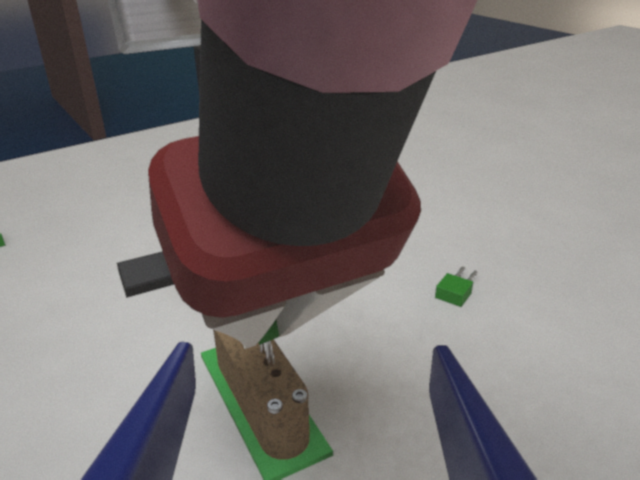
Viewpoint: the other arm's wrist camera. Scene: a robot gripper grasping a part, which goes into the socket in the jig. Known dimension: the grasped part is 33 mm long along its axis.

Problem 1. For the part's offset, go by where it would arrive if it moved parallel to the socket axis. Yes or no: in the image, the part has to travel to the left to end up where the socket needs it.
No

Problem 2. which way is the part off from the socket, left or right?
left

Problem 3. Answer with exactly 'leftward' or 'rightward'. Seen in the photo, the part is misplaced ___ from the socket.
leftward

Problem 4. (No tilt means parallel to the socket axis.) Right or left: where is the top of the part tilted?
left
